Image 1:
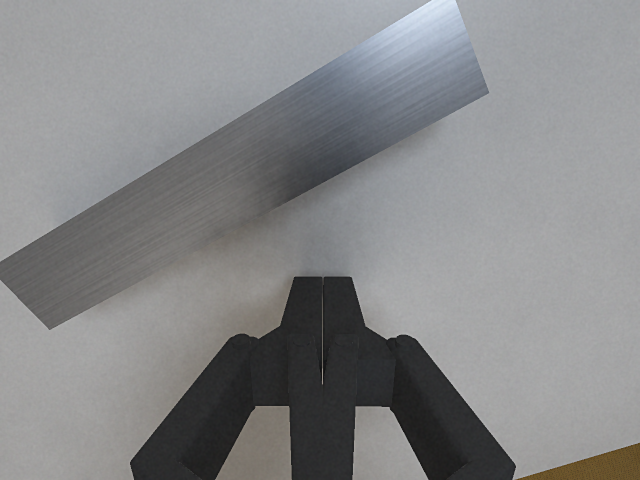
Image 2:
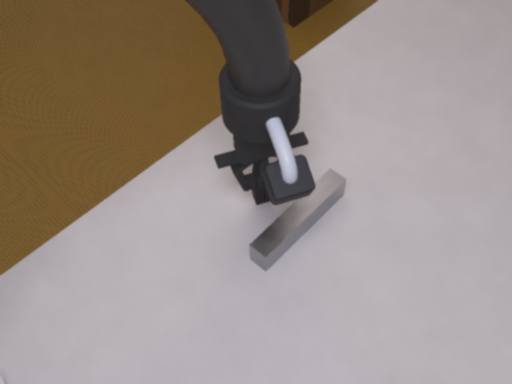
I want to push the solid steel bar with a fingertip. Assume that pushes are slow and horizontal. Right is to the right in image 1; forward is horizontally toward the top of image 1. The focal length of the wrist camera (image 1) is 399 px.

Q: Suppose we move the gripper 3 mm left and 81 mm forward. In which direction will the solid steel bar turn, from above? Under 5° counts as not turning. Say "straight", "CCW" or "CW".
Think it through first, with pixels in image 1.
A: The push goes from (322, 295) to (312, 31).
In image 1, it goes mostly up.
The center of mass is at (228, 174). Projected to the push's height, it's at (234, 167).
The push's line passes right of the center of mass.
Pushing up, right of the center of mass, turns it counterclockwise.
Answer: CCW
